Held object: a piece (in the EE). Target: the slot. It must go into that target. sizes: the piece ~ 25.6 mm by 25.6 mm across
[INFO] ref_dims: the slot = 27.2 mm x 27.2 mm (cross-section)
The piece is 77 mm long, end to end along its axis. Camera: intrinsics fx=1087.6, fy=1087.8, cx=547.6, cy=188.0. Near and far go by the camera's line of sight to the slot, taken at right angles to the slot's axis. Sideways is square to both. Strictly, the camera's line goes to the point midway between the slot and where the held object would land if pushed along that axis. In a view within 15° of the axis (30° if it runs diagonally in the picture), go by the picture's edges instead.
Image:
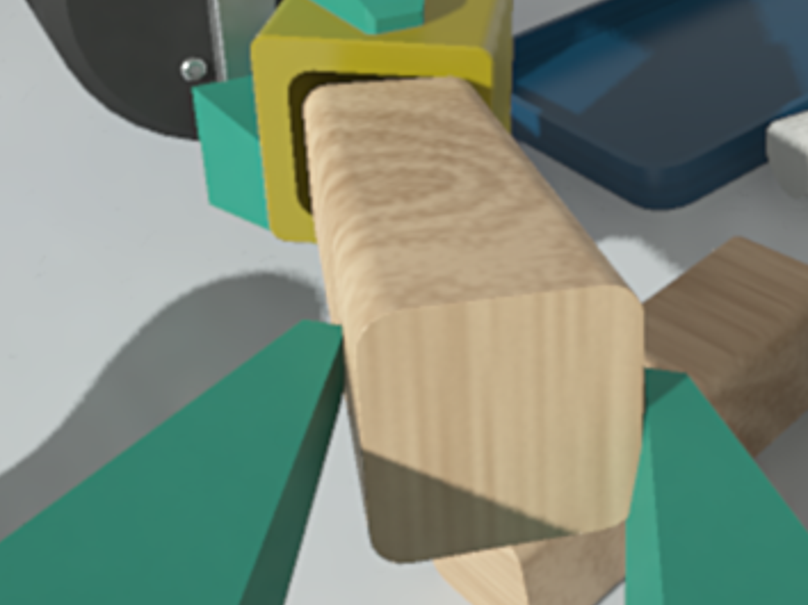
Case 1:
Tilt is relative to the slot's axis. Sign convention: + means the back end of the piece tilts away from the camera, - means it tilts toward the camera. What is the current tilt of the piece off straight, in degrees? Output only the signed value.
-16

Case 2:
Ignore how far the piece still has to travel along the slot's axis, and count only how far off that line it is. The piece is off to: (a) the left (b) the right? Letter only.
b

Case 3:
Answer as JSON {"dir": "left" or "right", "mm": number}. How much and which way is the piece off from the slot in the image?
{"dir": "right", "mm": 3.4}

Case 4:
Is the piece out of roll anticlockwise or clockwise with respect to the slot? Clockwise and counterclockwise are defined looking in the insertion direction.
anticlockwise

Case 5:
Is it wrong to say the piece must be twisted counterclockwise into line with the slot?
Yes

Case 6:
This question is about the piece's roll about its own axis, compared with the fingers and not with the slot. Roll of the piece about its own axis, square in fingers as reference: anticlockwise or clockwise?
anticlockwise

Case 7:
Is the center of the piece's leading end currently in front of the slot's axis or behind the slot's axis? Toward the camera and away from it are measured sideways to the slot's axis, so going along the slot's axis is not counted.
in front

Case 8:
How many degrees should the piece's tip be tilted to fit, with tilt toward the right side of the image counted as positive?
13°

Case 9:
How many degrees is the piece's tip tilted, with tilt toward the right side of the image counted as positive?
-13°
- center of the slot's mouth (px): [375, 151]
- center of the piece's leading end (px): [394, 162]
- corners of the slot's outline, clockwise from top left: [284, 68], [460, 78], [460, 227], [298, 218]
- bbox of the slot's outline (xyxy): [284, 68, 460, 227]
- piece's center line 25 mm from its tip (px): [419, 220]
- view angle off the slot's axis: 30 degrees
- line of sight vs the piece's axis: 19 degrees
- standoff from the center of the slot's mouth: 7.3 mm
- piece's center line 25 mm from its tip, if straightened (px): [362, 252]
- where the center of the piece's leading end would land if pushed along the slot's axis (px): [402, 140]
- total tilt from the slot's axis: 20 degrees
